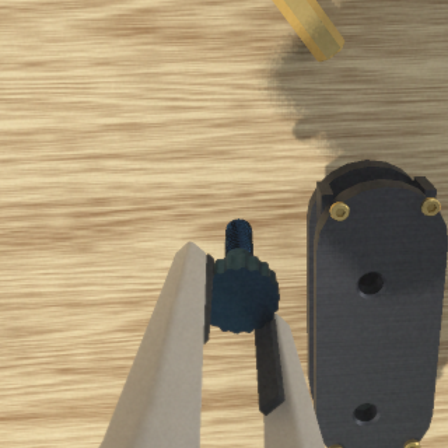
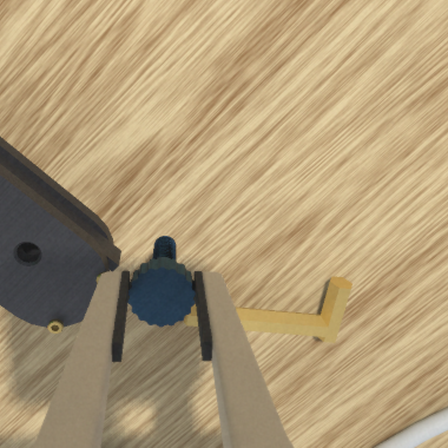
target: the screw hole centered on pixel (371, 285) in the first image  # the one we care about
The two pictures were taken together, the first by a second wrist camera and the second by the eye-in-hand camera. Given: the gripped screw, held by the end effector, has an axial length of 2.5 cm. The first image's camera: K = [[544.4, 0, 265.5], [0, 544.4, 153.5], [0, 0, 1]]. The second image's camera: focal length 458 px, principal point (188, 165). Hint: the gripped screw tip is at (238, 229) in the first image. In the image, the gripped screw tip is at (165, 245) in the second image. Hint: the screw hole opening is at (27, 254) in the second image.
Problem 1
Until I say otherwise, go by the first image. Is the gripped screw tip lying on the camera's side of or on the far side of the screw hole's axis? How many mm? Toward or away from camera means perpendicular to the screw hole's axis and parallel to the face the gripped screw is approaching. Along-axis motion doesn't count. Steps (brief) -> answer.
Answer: The first image: tip at (238, 229), screw hole at (371, 285)
The second image: tip at (165, 245), screw hole at (27, 254)
Let g be the gap along the axis, d the offset away from the first image's camera, and s the offset to the right in the first image
s ≈ -26.8 mm
In the first image it looks -21.4 mm out along the axis: 0.58 g + 0.81 d + 0.13 s = -21.4
In the second image it looks 30.1 mm across the axis (right is positive): -1.0 d - 0.02 s = 30.1
Solving: g = 10.4 mm, d = -29.6 mm
So: Camera's side, 29.6 mm

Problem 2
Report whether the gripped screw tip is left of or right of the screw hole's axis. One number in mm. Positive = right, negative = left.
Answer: -26.8

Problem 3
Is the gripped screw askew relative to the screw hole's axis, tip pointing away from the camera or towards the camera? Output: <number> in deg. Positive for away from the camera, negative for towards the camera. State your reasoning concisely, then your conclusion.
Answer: If it were straight, the gripped screw would be seen about 27° from end-on
It's seen about 30° from end-on
Its tail end leans 30 - 27 = 3° away from the camera, so its tip points towards the camera
So: -3

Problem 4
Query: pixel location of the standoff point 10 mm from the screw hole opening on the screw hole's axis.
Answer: (381, 308)

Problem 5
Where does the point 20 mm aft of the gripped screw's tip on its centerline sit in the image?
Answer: (239, 284)

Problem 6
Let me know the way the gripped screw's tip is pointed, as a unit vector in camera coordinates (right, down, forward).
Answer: [-0.05, -0.38, 0.92]

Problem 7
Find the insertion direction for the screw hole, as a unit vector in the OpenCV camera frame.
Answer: [-0.06, -0.32, 0.95]

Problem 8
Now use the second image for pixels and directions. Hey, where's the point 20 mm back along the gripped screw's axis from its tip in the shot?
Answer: (162, 285)

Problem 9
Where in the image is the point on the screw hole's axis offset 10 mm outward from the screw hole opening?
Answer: (17, 273)

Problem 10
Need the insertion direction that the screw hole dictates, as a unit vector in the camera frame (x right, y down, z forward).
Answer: [-0.06, -0.32, 0.95]

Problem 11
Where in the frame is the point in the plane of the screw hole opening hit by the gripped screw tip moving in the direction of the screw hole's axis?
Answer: (164, 227)

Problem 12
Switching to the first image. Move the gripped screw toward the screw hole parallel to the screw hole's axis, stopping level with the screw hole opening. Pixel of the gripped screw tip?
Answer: (238, 209)
